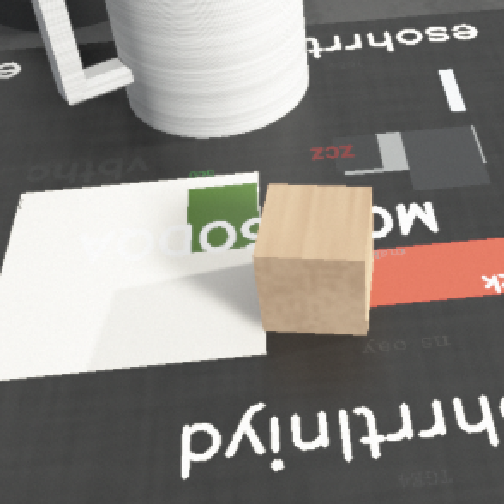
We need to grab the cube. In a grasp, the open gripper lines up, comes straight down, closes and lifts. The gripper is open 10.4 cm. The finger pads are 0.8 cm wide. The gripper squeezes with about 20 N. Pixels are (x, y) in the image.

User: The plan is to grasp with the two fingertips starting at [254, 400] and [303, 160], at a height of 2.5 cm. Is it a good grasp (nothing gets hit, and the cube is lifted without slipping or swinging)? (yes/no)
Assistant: yes
